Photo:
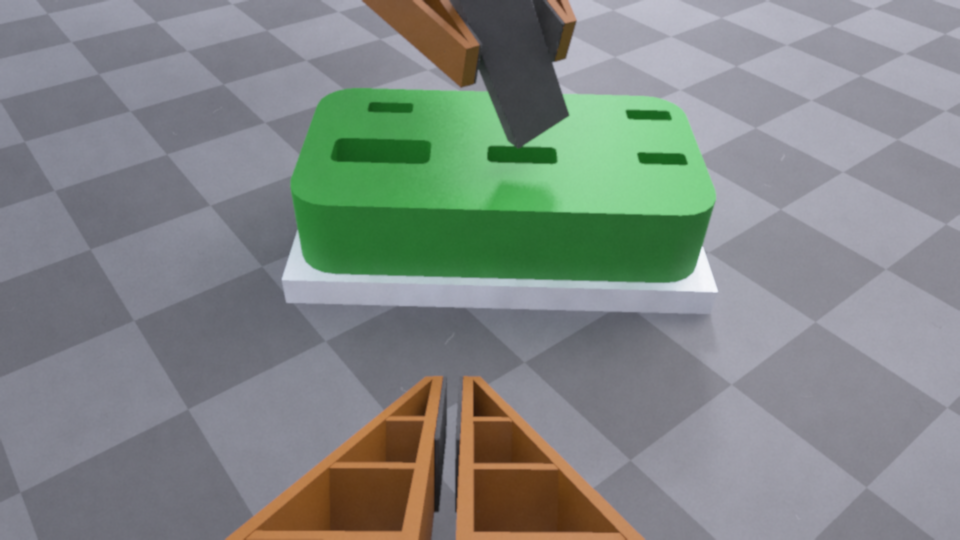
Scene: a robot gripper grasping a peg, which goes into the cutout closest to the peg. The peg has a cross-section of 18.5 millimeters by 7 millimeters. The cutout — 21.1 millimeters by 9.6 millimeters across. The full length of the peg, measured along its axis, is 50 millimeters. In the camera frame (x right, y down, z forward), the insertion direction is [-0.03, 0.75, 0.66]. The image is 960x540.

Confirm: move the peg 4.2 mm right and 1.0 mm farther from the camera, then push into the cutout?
Not yet. That move goes the wrong way. Swing the peg's rear end 22° right and 4° farther from the camera, pivoting on its bottom. Twist it 29° clockwise, as seen from its rear end. Move the peg 4.2 mm left and 1.0 mm farther from the camera. Then push it straight in.
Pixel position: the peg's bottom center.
(538, 128)
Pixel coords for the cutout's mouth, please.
(522, 154)
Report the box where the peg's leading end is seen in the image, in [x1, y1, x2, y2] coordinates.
[506, 107, 570, 148]
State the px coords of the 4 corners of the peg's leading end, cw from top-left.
(506, 140), (557, 107), (570, 115), (518, 148)
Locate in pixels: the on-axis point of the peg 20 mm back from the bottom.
(516, 68)
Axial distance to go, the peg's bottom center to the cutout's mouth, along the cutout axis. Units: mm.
10.1 mm
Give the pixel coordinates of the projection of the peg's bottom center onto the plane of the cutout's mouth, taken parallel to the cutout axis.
(535, 157)
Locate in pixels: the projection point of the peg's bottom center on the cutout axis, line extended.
(524, 125)
